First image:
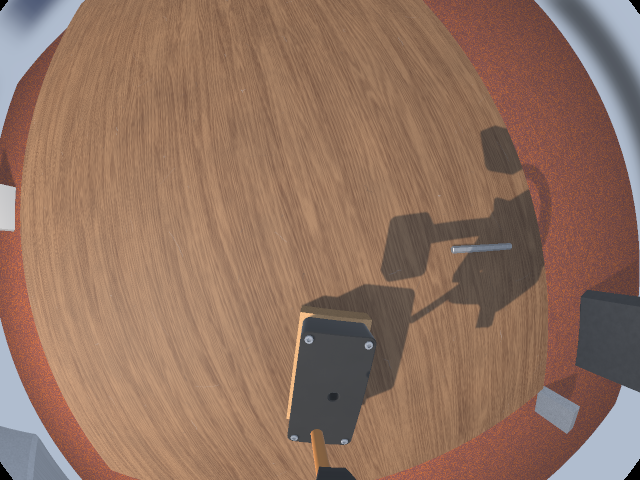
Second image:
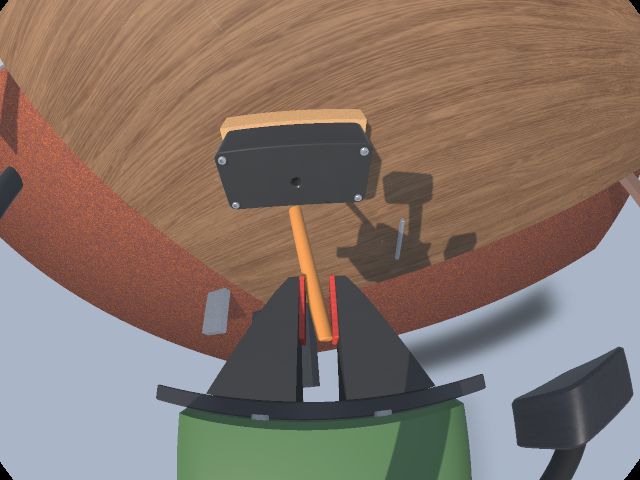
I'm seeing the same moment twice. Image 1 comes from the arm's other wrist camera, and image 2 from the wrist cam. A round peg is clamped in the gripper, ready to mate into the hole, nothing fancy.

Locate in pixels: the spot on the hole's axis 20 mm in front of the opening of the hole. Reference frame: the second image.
(296, 202)
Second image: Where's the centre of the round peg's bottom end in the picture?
(295, 210)
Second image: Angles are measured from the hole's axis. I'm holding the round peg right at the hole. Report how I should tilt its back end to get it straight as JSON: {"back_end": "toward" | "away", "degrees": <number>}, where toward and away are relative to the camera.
{"back_end": "toward", "degrees": 2.8}
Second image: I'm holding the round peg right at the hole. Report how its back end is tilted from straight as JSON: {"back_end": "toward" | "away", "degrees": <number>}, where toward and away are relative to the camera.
{"back_end": "away", "degrees": 2.8}
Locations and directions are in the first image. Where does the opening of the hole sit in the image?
(333, 397)
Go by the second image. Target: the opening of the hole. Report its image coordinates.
(296, 182)
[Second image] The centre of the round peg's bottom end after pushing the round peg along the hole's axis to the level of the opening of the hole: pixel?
(295, 167)
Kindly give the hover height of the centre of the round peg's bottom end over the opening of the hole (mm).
39.7 mm
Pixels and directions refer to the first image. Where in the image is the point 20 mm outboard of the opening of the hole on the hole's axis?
(336, 414)
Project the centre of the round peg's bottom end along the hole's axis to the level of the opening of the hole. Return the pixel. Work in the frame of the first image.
(316, 395)
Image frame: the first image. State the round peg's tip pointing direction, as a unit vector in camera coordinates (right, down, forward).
[-0.10, 0.18, 0.98]
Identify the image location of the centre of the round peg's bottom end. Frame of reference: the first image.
(316, 433)
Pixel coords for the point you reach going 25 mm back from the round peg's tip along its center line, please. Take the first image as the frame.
(321, 460)
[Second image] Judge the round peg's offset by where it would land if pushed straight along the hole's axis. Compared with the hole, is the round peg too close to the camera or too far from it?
Too close
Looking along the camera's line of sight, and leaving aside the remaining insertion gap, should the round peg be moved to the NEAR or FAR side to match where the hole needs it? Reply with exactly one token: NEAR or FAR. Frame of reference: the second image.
FAR
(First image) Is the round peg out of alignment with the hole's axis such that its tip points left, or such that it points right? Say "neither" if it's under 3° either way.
Left
